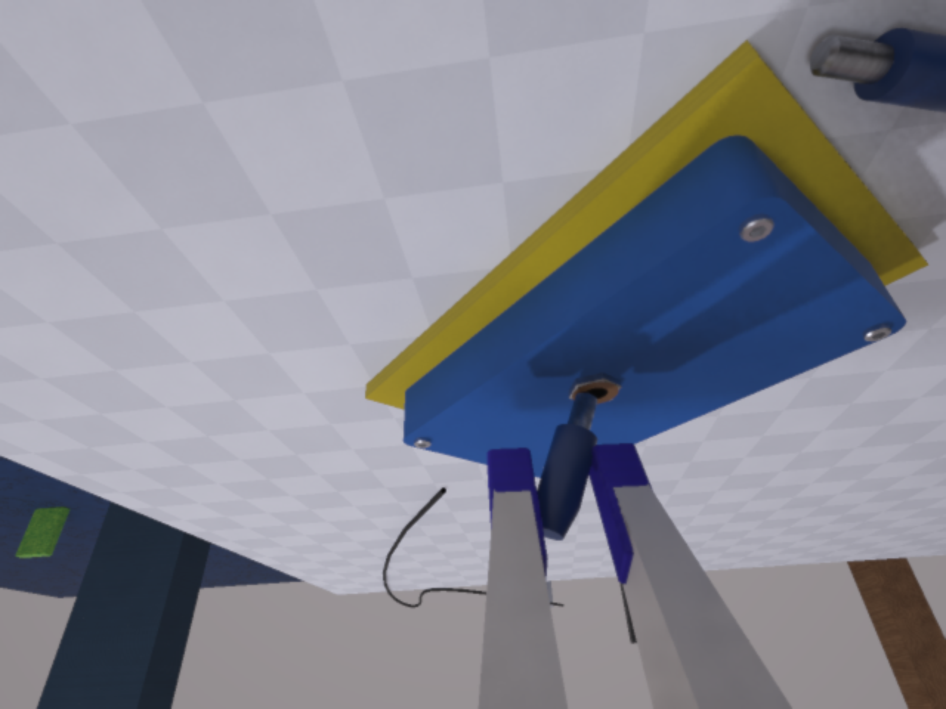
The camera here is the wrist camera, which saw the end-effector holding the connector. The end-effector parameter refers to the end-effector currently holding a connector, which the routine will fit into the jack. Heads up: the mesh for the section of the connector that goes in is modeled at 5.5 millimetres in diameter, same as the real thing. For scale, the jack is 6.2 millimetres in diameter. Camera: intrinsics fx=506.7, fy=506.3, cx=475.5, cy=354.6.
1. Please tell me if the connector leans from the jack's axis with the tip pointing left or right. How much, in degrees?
22 deg right

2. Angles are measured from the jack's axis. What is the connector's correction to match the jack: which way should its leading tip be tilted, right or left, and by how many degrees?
Left, 22 degrees

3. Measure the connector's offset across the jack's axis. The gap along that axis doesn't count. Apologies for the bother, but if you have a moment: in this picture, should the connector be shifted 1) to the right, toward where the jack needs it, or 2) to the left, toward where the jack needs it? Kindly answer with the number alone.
1

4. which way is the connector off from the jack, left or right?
left

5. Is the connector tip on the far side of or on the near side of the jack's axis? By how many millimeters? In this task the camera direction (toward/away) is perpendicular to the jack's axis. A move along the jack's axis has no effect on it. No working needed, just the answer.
1.1 mm to the near side

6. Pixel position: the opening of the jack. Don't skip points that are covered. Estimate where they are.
(595, 393)

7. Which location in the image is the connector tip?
(587, 396)

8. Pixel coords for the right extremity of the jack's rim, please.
(608, 391)

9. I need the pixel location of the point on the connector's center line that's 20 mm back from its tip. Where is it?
(566, 469)

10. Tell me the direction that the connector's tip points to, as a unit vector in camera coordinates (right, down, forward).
[0.34, -0.79, 0.51]

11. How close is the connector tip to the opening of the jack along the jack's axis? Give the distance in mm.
0.9 mm

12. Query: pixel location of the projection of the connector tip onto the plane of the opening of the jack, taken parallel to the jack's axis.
(586, 393)

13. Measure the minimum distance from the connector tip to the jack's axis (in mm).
2.3
